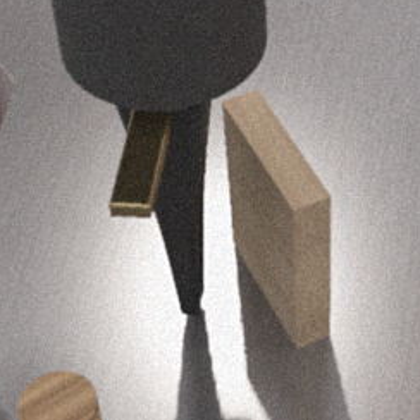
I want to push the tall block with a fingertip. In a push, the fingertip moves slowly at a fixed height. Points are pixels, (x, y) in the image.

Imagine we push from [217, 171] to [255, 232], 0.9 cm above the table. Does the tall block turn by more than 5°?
No.

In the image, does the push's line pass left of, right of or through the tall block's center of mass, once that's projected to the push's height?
Through it

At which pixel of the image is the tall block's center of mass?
[277, 220]
